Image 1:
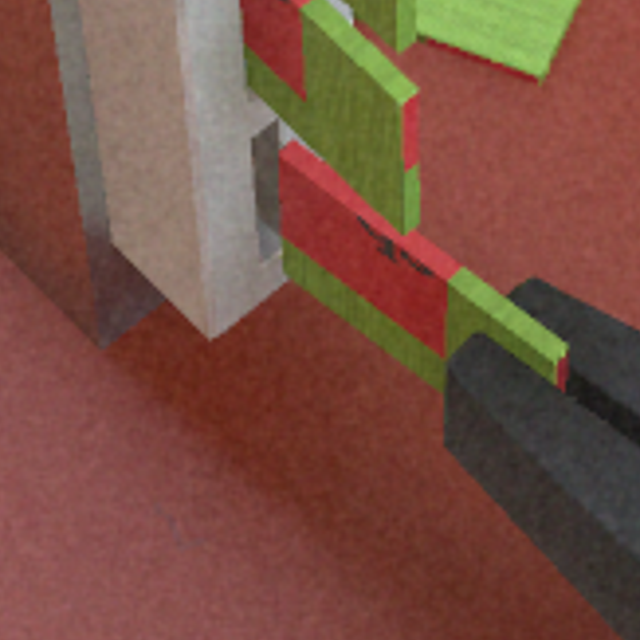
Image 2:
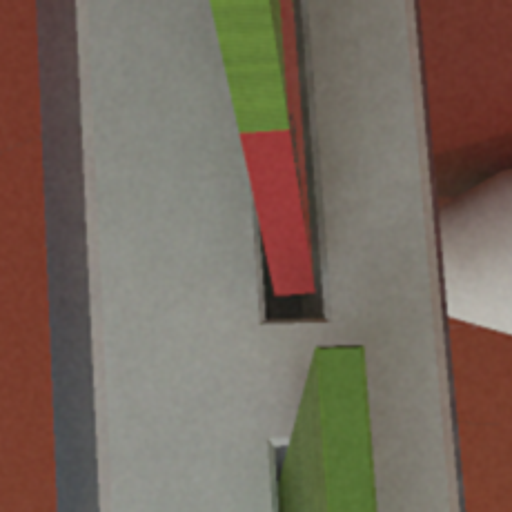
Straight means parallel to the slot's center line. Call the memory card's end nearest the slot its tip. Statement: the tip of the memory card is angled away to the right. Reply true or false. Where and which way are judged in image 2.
true
